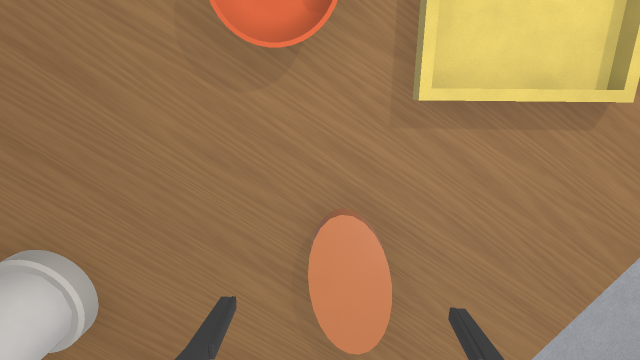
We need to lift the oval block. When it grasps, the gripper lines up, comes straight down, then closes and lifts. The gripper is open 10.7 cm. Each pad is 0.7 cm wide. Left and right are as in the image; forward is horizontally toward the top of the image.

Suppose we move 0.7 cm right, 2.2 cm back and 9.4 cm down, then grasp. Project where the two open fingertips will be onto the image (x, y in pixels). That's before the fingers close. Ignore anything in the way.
[279, 253] and [414, 260]

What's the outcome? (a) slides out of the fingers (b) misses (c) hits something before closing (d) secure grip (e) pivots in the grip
d
